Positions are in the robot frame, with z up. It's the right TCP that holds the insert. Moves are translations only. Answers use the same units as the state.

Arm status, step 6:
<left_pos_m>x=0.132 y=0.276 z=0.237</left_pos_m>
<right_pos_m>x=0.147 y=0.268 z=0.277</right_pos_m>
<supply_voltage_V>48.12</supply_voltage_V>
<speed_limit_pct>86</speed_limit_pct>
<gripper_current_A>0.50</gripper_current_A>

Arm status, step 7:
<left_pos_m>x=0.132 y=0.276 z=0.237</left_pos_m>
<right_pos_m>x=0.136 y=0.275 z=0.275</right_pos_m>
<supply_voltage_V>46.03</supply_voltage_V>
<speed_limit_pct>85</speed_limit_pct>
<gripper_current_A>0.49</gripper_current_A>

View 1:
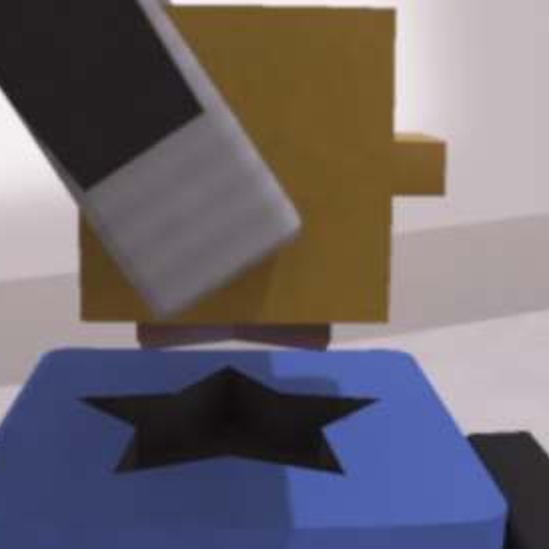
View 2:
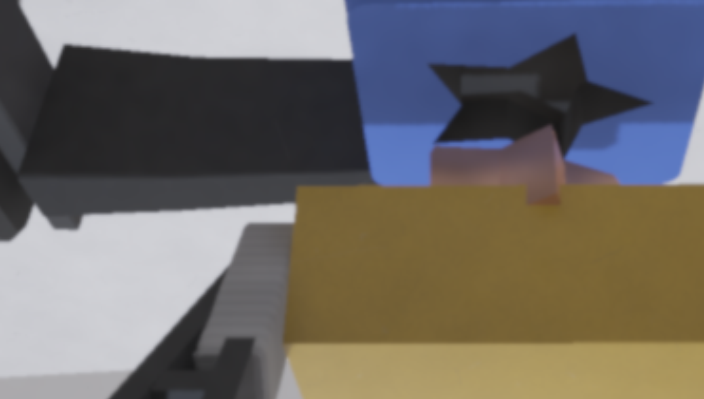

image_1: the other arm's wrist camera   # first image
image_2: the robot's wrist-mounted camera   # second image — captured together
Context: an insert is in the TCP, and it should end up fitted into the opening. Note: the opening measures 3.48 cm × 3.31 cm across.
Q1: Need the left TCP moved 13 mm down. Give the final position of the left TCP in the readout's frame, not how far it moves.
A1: x=0.132 y=0.276 z=0.224
